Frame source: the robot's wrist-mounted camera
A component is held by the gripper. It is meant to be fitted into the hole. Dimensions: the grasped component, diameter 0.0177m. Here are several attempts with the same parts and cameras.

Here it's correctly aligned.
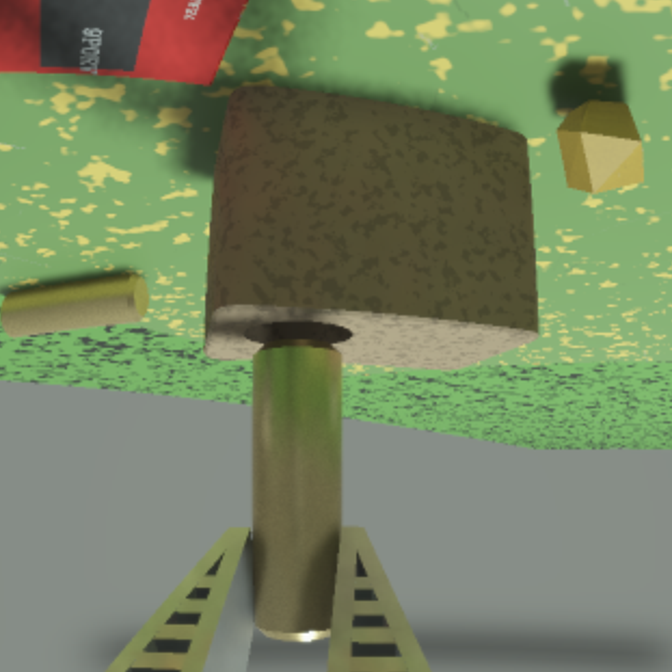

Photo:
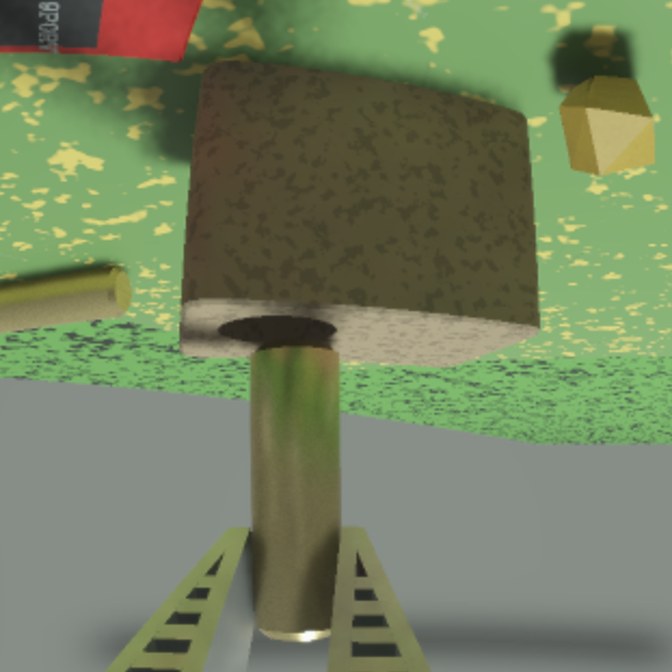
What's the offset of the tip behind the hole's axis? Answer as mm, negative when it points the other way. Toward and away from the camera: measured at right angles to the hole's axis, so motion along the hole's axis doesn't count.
10.2
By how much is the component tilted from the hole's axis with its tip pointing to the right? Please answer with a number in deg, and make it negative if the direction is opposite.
-1
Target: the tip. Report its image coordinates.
(294, 346)
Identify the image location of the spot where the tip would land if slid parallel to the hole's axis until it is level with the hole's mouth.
(295, 342)

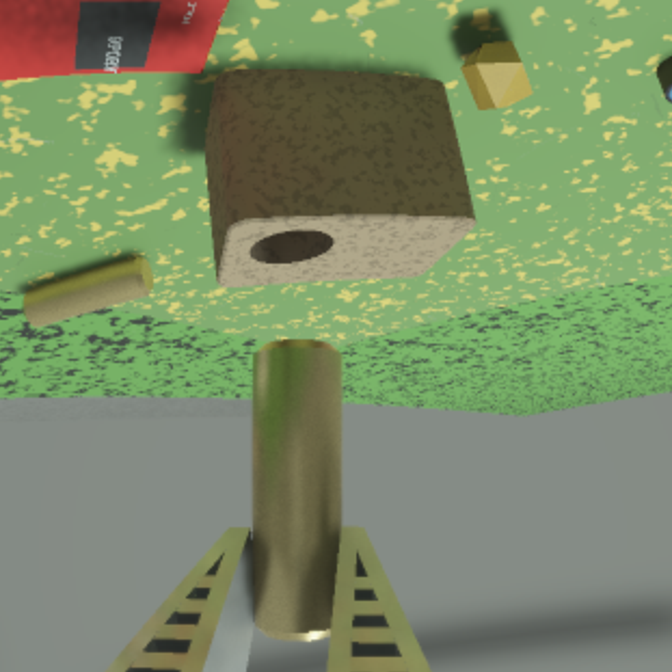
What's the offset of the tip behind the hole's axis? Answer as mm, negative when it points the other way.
-31.9
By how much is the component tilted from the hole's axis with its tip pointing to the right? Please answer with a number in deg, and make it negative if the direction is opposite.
9
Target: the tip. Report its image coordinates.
(297, 346)
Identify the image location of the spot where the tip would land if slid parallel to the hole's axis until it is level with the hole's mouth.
(277, 192)

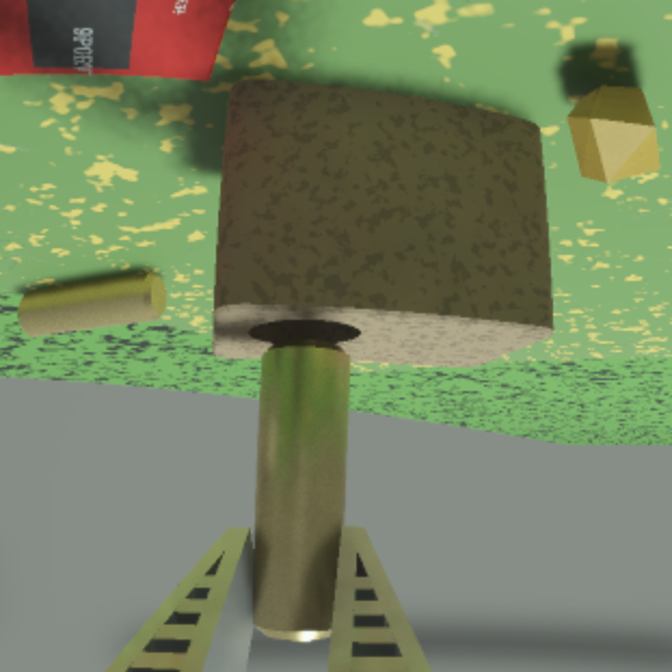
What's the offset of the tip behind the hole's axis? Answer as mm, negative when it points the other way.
3.7
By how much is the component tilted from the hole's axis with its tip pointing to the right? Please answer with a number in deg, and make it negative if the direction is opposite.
2
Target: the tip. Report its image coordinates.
(307, 347)
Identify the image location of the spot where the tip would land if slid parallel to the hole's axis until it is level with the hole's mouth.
(307, 337)

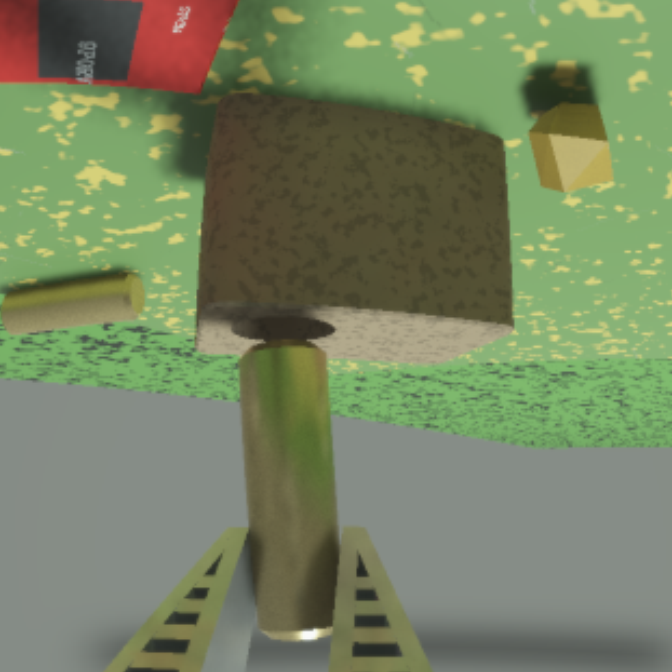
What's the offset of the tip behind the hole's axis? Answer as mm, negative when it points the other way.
-5.1
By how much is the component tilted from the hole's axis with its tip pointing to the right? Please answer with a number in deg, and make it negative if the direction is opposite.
-4
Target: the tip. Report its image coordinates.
(281, 348)
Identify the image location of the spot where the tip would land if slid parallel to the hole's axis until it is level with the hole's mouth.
(282, 323)

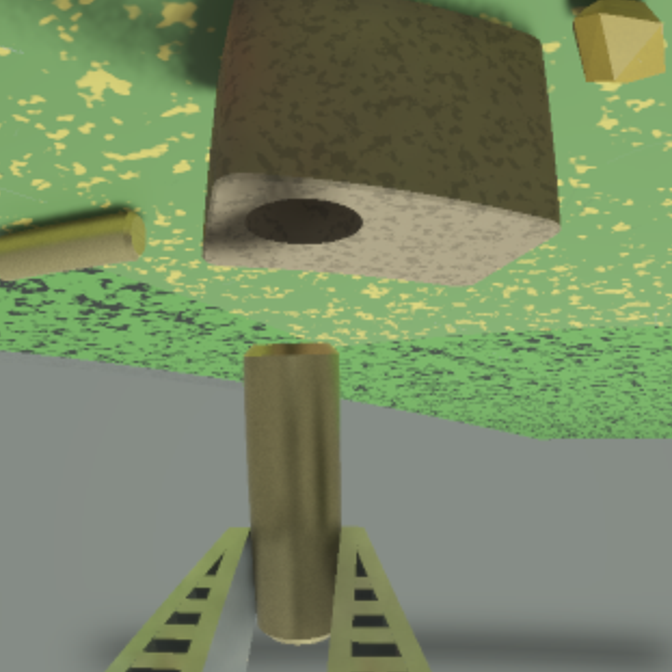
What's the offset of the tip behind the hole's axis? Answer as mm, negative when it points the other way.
3.0
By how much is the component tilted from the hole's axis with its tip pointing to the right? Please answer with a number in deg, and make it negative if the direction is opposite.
-2
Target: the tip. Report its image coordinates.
(291, 343)
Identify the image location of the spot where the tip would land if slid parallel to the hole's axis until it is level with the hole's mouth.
(294, 229)

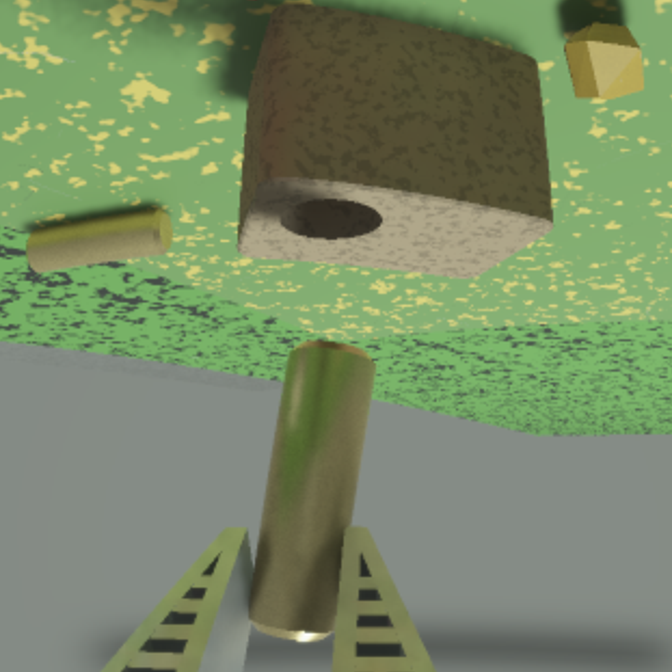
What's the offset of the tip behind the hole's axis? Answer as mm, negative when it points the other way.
-3.0
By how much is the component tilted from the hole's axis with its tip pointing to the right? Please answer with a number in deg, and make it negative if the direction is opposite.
9
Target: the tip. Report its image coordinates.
(334, 350)
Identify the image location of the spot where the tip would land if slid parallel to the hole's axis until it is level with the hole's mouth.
(336, 215)

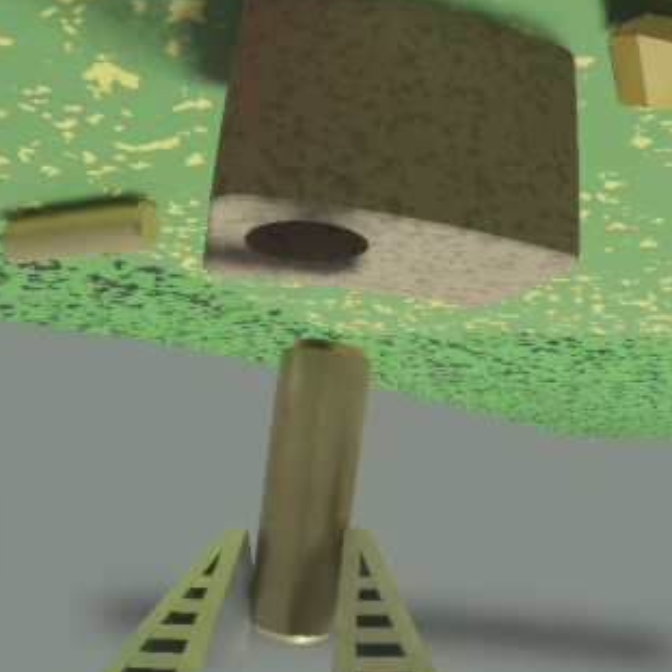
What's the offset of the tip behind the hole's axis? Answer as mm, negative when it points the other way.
12.7
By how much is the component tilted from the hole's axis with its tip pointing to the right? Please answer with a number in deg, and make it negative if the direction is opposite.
4
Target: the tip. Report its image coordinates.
(328, 345)
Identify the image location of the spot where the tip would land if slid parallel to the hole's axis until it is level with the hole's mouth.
(334, 266)
